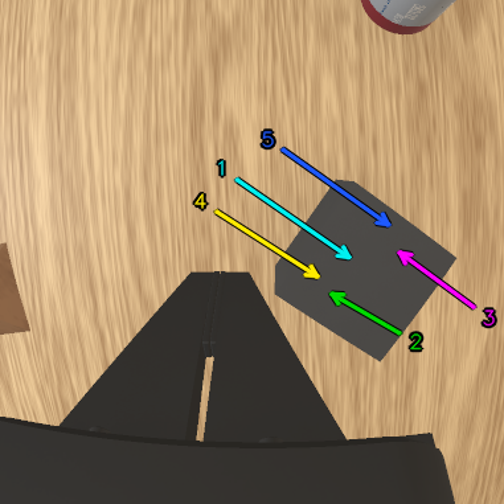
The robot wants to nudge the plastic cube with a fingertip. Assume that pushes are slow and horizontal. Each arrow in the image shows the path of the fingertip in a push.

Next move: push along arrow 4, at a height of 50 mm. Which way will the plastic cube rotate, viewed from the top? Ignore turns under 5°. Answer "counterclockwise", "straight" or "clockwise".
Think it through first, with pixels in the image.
The push goes from (216, 211) to (317, 276).
In the image, it goes mostly right.
The center of mass is at (357, 262). Projected to the push's height, it's at (365, 272).
The push's line passes below the center of mass.
Pushing right, below the center of mass, turns it counterclockwise.
Answer: counterclockwise
